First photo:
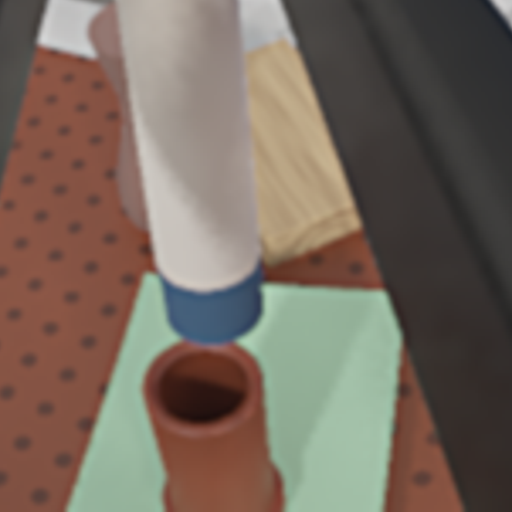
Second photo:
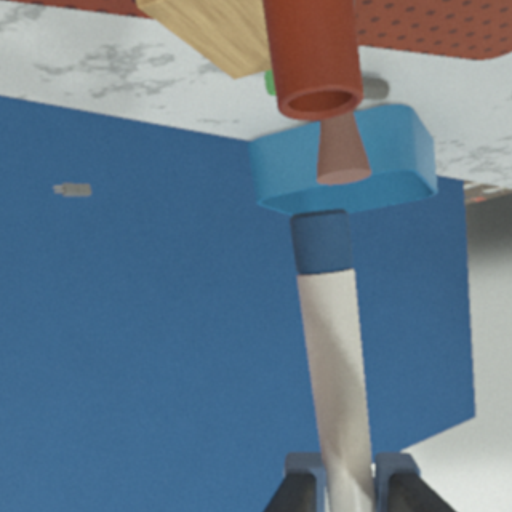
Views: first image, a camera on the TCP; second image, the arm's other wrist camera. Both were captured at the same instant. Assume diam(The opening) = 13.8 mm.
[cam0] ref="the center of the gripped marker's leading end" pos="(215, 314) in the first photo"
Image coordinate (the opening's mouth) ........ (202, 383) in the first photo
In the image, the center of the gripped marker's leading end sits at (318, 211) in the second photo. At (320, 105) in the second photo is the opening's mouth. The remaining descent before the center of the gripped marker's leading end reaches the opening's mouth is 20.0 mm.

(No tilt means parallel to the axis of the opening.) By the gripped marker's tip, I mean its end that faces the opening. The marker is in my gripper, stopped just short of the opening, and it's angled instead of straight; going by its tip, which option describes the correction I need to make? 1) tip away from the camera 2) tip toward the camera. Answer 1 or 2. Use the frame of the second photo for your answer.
1

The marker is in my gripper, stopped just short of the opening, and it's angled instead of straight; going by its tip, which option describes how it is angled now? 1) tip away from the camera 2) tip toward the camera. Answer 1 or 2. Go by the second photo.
2

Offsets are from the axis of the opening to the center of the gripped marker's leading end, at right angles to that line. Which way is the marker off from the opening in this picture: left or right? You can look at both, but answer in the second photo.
left

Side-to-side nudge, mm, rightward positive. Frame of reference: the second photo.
3 mm
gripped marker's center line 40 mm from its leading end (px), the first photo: (188, 88)
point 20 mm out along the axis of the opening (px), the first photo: (189, 315)
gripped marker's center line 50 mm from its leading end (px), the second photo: (342, 424)
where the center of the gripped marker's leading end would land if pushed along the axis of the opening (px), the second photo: (304, 107)
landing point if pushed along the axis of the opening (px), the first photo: (225, 382)

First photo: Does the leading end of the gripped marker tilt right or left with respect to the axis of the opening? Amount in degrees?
left, 1 degree
